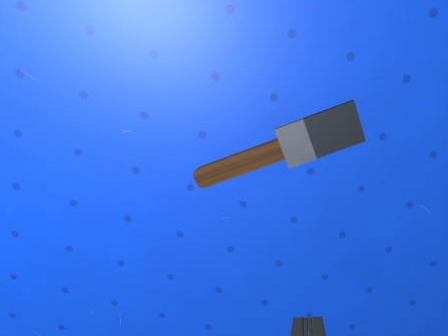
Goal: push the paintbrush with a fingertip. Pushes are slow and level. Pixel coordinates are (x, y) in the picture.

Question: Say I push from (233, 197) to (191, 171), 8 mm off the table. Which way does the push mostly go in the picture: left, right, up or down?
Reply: left

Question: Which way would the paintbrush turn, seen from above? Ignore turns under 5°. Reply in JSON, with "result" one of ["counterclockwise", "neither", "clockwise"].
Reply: {"result": "clockwise"}
